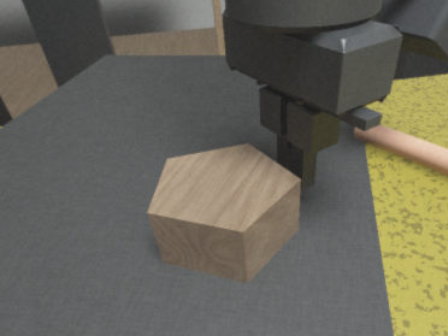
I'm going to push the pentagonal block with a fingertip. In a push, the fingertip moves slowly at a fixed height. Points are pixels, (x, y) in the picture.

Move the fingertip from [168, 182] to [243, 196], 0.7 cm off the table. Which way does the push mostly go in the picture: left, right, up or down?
right

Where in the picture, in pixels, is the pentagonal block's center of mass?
[225, 207]

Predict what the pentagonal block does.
It slides, and turns clockwise by about 30° (seen from above).
